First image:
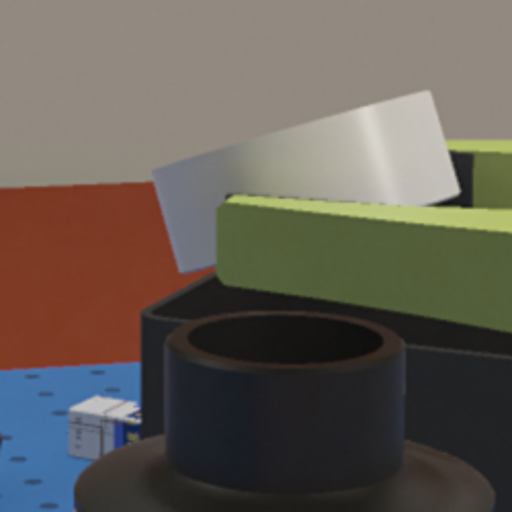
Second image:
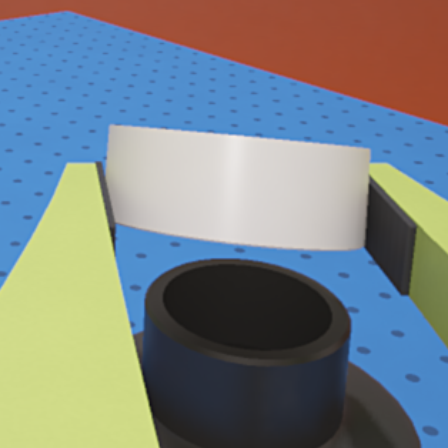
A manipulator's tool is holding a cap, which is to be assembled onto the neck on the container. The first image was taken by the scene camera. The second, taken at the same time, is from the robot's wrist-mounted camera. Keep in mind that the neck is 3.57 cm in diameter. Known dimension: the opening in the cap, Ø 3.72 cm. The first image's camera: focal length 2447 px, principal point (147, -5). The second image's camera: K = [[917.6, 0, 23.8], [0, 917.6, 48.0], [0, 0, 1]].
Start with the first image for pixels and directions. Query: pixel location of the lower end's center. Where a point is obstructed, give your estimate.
(320, 233)
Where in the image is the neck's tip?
(285, 338)
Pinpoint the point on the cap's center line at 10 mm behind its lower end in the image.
(300, 167)
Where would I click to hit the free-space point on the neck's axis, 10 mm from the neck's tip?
(286, 272)
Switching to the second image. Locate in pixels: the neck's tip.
(245, 303)
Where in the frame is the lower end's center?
(228, 230)
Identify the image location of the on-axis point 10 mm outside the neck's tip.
(249, 252)
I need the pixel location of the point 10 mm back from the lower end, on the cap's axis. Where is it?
(233, 169)
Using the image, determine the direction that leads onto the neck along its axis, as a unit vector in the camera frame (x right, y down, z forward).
[0.00, 0.97, 0.25]
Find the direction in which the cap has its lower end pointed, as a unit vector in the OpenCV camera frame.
[-0.09, 0.99, -0.08]
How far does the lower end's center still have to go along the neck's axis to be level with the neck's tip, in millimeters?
17.3 mm
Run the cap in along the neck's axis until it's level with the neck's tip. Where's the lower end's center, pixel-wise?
(223, 323)
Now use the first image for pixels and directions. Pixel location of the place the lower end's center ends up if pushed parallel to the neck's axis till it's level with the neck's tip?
(318, 351)
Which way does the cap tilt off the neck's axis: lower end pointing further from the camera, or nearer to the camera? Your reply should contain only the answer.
nearer
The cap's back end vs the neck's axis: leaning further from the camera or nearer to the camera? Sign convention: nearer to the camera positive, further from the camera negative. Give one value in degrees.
-11
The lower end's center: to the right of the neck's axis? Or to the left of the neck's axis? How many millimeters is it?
4.9 mm right
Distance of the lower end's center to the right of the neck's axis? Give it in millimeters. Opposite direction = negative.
4.9
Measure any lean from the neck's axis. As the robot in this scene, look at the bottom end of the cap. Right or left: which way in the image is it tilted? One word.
right
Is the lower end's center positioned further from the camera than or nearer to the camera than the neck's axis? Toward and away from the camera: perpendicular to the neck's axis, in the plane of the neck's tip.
nearer
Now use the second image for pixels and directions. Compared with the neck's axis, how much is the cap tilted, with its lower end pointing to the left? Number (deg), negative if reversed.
0
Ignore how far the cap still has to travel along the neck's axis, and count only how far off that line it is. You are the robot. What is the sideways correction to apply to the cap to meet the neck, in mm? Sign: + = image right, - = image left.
+3.6 mm
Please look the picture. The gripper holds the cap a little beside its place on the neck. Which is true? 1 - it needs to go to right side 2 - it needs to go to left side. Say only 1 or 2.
1
